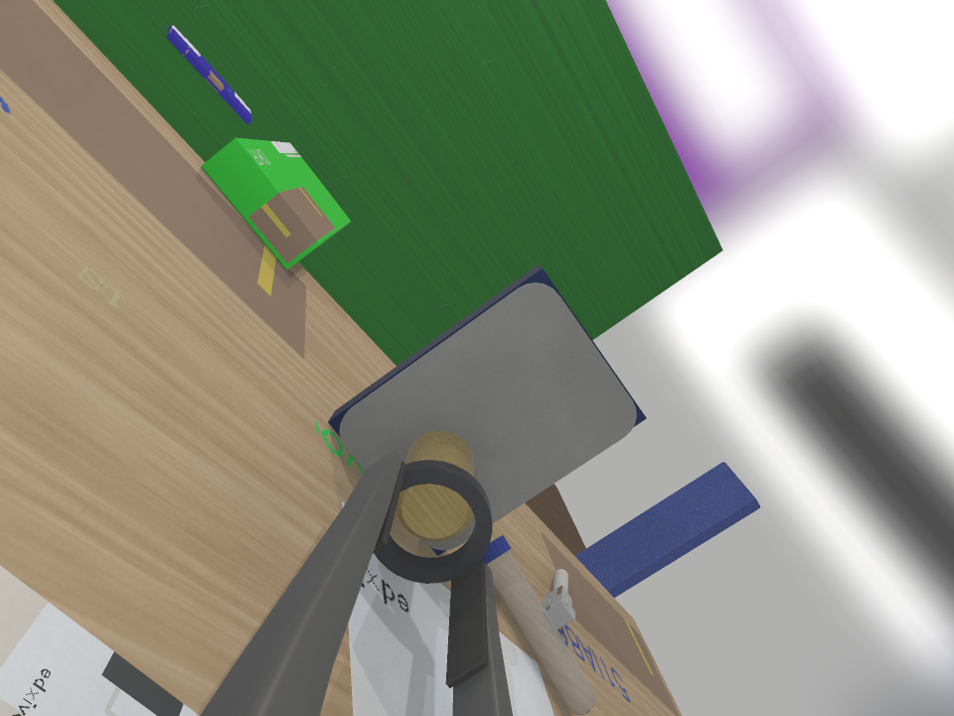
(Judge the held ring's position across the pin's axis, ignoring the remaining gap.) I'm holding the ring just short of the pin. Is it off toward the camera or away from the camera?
It's off away from the camera.
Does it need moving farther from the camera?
No.
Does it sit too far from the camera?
Yes.
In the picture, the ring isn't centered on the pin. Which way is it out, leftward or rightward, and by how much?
Leftward, 0.9 mm
